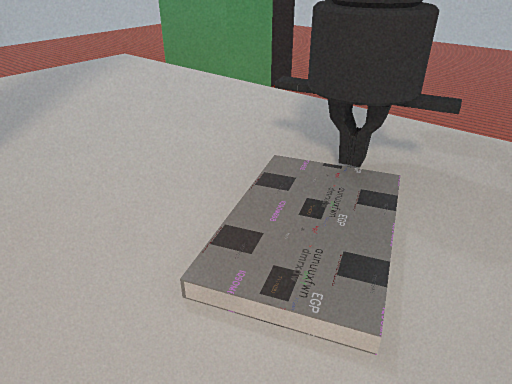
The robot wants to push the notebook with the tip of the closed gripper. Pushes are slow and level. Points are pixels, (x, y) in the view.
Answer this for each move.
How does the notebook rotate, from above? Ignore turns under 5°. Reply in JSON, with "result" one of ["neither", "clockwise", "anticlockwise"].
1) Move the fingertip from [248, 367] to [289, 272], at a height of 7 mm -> {"result": "neither"}
